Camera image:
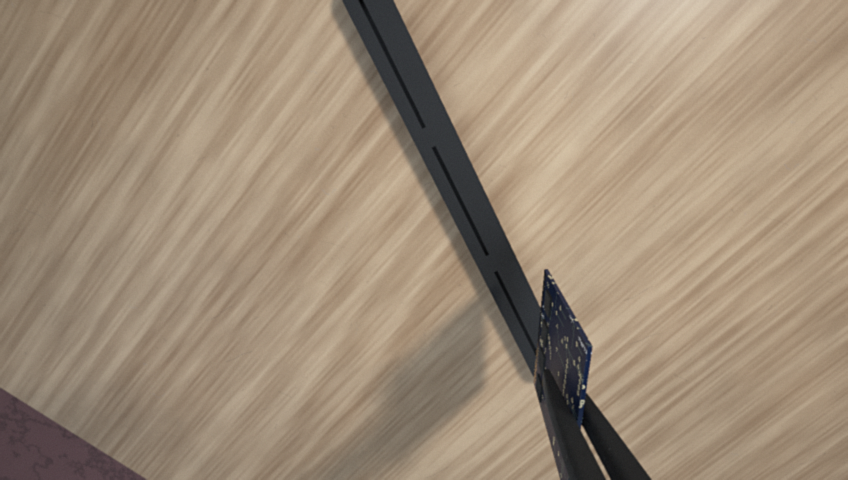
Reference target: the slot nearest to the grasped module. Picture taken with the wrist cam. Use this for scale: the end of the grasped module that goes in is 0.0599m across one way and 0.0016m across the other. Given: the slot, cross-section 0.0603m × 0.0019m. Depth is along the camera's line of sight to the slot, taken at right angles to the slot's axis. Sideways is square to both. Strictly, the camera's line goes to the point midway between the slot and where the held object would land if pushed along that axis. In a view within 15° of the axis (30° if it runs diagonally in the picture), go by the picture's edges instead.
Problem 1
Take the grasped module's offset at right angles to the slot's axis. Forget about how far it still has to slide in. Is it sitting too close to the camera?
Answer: Yes
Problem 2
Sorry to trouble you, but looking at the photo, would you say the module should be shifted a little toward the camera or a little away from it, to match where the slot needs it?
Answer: away
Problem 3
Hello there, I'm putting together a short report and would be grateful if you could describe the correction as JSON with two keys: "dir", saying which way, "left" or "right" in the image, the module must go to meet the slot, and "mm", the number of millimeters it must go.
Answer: {"dir": "left", "mm": 7}
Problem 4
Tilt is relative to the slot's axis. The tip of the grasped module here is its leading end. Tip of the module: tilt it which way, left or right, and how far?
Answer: 5° to the left
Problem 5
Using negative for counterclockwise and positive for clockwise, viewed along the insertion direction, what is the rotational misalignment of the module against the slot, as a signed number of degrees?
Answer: +27°
